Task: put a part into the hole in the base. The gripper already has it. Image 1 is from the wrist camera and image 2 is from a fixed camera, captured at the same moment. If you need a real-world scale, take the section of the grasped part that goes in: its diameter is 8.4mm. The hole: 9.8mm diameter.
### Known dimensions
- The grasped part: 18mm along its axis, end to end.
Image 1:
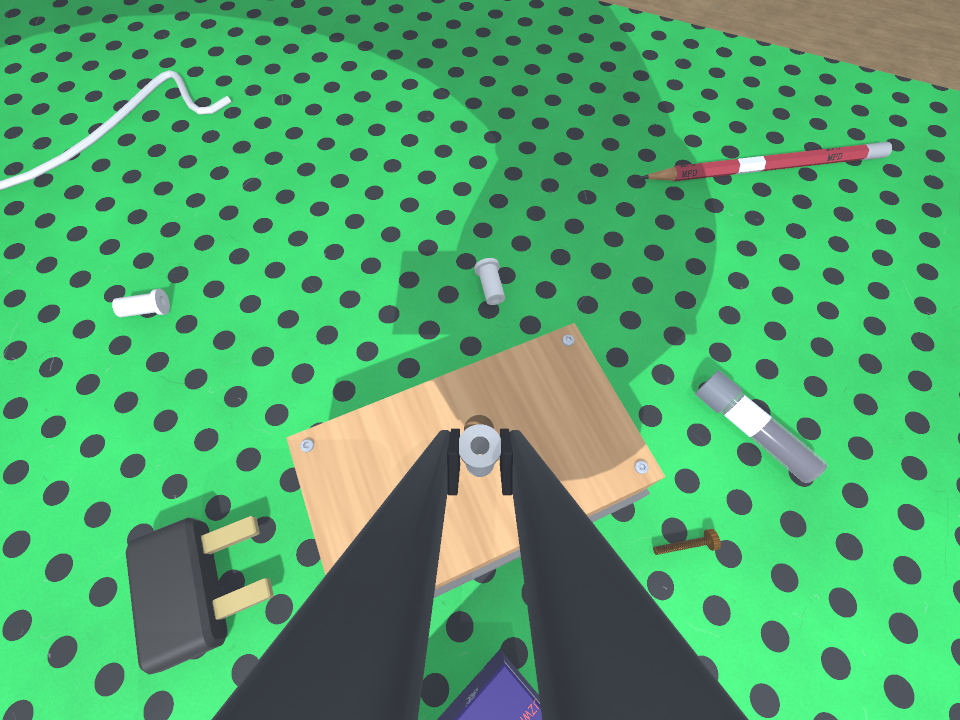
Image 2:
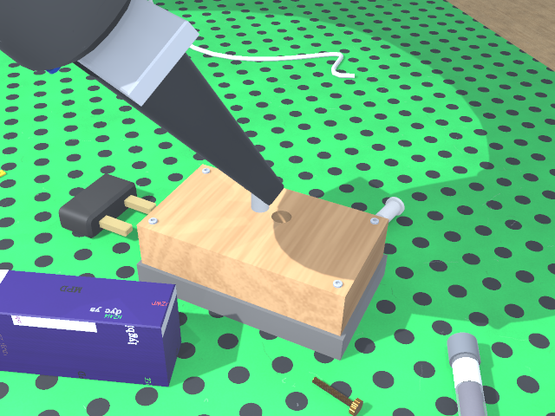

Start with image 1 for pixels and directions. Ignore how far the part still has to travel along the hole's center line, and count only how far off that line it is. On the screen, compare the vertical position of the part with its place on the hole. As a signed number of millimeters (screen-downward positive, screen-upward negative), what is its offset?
+14 mm

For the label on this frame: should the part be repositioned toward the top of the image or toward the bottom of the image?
Top

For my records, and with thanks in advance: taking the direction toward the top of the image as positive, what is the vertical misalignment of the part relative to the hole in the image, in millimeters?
-14 mm
